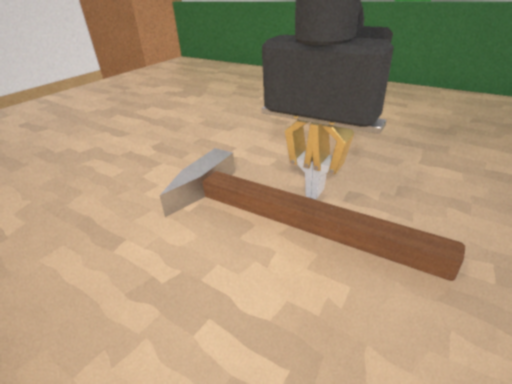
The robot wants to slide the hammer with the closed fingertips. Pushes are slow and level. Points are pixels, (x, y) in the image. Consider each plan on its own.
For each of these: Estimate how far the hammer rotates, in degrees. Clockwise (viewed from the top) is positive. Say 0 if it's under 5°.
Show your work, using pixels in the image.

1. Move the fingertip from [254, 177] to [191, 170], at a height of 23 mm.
Center of mass: [215, 181]
Looking along the push, its line passes 1 mm right of the center of mass.
That leaves almost no lever to turn it.
Answer: 0

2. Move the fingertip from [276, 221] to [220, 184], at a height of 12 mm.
Center of mass: [215, 181]
Looking along the push, its line passes 1 mm right of the center of mass.
The fingertip meets that side 72° from head-on, so it slides along it, and the force ends up right of the center of mass.
That turns it counterclockwise.
Answer: -28

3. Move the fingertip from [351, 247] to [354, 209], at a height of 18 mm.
Center of mass: [215, 181]
Looking along the push, its line passes 152 mm right of the center of mass.
Pushing on the right turns it counterclockwise.
Answer: -15

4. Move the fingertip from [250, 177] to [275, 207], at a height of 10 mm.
Center of mass: [215, 181]
Looking along the push, its line passes 40 mm left of the center of mass.
Pushing on the left turns it clockwise.
Answer: 16

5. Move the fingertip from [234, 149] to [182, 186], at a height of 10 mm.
Center of mass: [215, 181]
Looking along the push, its line passes 31 mm right of the center of mass.
Pushing on the right turns it counterclockwise.
Answer: -35
